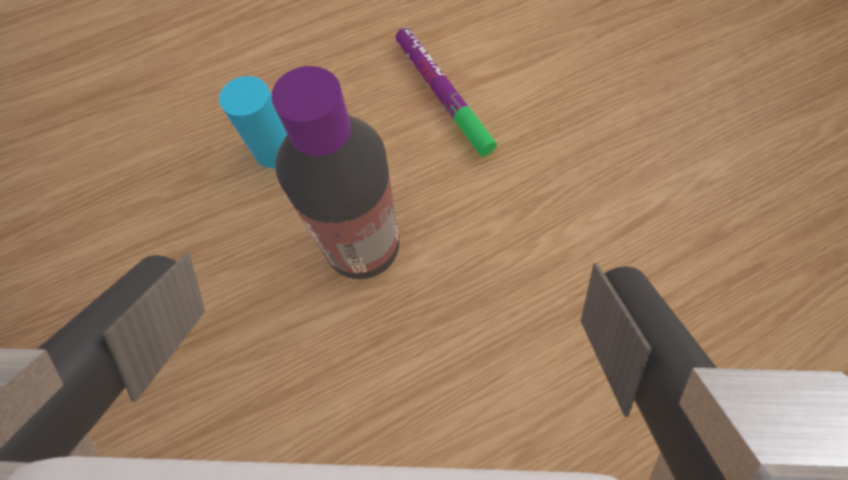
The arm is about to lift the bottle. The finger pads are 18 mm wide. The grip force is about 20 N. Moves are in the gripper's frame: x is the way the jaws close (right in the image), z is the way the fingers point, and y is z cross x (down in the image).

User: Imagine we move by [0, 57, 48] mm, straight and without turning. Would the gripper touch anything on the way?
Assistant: No

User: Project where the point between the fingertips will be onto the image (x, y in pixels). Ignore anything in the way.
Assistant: [404, 338]

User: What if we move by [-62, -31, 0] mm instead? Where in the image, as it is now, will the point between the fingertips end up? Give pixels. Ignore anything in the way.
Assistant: [108, 162]

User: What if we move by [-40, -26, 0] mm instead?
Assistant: [210, 187]

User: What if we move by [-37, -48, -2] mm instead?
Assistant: [197, 88]

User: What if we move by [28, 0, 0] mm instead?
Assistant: [502, 290]

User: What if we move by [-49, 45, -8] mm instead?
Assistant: [220, 431]

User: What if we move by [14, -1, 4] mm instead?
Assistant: [446, 275]

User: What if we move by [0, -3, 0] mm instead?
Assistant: [390, 278]

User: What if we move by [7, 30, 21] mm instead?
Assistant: [419, 330]
